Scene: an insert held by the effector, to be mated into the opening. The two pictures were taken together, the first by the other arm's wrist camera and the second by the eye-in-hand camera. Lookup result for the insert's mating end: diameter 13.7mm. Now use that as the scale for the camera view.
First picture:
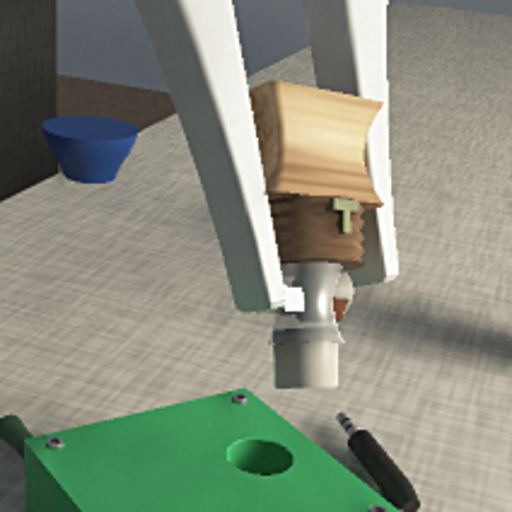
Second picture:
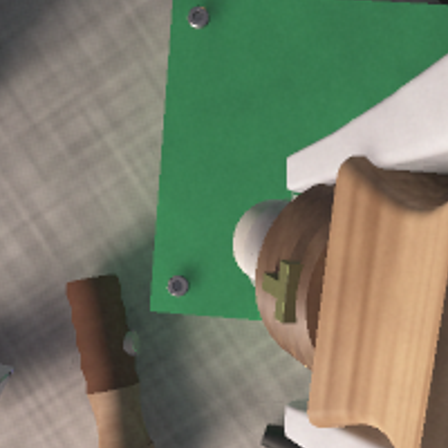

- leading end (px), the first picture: (306, 387)
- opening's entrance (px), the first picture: (260, 456)
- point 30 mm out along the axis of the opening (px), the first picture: (276, 341)
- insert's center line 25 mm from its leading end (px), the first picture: (304, 269)
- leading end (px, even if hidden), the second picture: (271, 240)
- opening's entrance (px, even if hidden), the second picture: (337, 245)
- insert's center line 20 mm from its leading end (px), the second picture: (327, 266)
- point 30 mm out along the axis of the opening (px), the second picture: (340, 238)
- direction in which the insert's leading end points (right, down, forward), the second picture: [-0.40, -0.24, 0.88]
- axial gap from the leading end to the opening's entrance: 24 mm
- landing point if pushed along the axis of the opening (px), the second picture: (281, 246)
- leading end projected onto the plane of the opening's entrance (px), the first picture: (290, 478)
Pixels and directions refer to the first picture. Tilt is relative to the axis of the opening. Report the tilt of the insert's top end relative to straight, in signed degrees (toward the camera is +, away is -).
-28.4°
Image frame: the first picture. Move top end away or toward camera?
toward
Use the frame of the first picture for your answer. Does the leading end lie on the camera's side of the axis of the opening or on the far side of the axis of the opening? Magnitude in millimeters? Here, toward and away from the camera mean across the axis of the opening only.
8 mm to the camera's side
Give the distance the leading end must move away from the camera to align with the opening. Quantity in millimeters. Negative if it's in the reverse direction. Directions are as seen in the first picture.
8
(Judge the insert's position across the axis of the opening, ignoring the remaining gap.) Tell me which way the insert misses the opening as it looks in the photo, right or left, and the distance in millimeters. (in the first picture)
Right, 8 millimeters
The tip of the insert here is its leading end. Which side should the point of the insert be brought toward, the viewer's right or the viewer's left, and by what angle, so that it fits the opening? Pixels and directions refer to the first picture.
The viewer's left, 10.0°
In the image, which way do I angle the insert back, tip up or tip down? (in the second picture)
Tip down
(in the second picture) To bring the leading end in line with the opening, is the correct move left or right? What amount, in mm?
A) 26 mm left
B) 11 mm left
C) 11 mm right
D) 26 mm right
C
